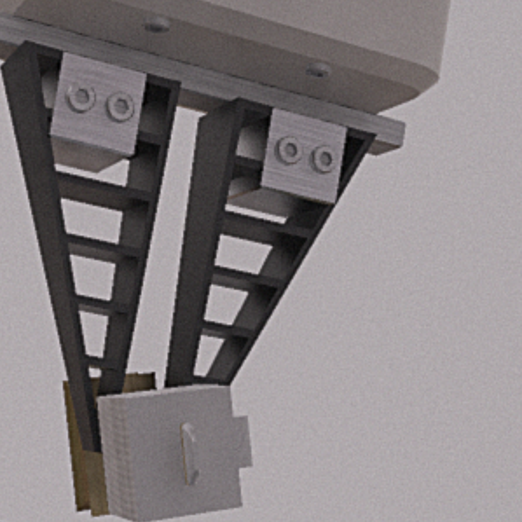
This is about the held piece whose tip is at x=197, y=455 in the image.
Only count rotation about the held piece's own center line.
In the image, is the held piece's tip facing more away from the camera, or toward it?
Toward
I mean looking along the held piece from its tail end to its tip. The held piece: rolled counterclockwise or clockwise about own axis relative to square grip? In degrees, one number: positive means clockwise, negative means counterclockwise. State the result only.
16
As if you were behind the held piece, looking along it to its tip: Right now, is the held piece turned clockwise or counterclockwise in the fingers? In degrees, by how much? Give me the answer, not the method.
16° clockwise
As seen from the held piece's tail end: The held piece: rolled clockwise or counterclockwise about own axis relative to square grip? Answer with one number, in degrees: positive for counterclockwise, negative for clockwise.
-16
